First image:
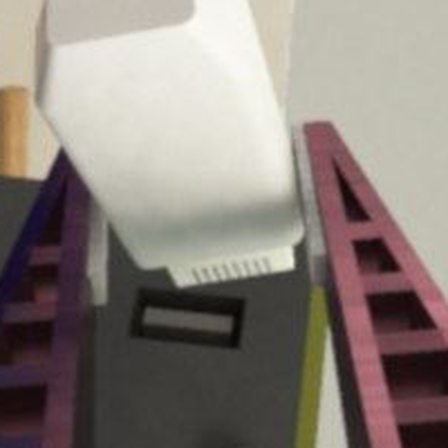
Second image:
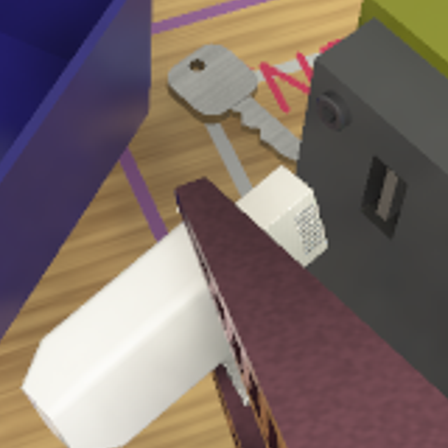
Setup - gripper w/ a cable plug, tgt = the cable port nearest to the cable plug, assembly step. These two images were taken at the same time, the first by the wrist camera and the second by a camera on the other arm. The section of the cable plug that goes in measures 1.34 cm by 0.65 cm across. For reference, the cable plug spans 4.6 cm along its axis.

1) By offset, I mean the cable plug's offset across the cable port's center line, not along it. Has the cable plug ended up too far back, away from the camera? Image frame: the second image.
No
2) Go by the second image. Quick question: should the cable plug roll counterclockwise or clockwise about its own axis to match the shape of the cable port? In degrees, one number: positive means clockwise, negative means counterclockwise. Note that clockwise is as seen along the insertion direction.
12
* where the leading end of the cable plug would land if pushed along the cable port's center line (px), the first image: [234, 294]
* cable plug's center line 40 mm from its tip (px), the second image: [84, 393]
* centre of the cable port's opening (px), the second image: [383, 198]
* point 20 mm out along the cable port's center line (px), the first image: [179, 248]
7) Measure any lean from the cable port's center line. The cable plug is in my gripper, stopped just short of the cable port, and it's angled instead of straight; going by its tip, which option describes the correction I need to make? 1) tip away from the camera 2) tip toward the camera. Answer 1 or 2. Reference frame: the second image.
1
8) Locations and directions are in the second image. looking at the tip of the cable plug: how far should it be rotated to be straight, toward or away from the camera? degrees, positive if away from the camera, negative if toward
+10°
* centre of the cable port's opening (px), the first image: [187, 317]
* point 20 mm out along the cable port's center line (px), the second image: [279, 274]
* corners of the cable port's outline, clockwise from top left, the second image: [373, 154], [408, 184], [391, 240], [359, 211]
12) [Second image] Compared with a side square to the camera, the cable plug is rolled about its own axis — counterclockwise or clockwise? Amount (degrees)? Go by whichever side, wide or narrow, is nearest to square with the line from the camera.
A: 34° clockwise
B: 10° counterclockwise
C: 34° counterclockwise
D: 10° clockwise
C
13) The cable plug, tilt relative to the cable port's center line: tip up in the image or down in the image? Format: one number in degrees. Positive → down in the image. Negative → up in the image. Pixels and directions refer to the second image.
-4
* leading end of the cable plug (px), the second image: [305, 206]
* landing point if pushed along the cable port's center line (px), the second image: [370, 159]
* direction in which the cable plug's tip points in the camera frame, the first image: [0.15, 0.51, 0.85]
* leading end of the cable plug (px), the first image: [233, 253]
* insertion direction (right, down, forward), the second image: [0.76, -0.57, 0.30]
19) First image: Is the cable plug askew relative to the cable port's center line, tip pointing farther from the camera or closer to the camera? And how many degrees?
closer, 3°
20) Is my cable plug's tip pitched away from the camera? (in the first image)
No.
